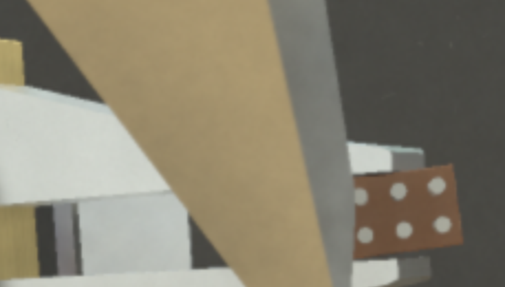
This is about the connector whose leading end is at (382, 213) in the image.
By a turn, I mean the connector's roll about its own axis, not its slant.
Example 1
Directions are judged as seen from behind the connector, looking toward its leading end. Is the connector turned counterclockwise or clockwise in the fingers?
Clockwise
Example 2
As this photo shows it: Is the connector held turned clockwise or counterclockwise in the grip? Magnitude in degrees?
Counterclockwise, 5°
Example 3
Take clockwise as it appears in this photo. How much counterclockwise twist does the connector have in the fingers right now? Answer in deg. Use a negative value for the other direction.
5
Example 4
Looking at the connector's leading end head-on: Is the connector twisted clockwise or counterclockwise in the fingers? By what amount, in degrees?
Counterclockwise, 5°
